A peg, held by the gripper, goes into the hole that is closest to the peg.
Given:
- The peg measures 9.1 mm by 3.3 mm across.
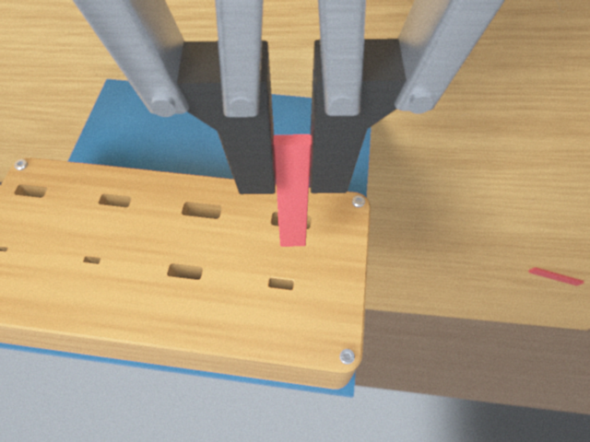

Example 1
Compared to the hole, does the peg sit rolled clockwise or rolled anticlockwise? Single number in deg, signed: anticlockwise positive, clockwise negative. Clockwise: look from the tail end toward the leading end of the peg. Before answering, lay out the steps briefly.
Across its leading end, its midline runs from [279, 242] to [305, 242]
Matched to the hole, that would run from [280, 240] to [305, 243]
So it's rolled about 8° anticlockwise
Answer: 8
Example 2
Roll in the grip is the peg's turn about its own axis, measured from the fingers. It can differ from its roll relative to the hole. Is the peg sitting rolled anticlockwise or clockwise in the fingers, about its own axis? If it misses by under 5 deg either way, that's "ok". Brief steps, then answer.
Across its leading end, its midline runs from [279, 242] to [305, 242]
Square in the fingers, that would run from [279, 242] to [305, 242]
So it's rolled about 0°
Answer: ok
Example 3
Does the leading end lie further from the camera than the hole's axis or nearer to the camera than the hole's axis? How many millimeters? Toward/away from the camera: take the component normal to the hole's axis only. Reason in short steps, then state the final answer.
Leading end at [292, 242], hole at [281, 283]
Gap along the axis ≈ 22.4 mm
Pushed straight in, it lands at [293, 268]
Its miss has a component of 14.9 px further from the camera
Scale that way ≈ 2.38 px/mm
Offset = 14.9 / 2.38 = 6.3 mm
Answer: further, 6.3 mm
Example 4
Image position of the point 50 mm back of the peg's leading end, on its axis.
[292, 152]
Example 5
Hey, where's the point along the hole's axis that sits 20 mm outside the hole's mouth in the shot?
[279, 262]
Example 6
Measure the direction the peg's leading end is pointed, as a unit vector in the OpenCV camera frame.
[0.00, 0.49, 0.87]
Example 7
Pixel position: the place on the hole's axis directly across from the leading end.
[279, 259]
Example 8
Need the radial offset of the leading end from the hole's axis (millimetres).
8.0 mm
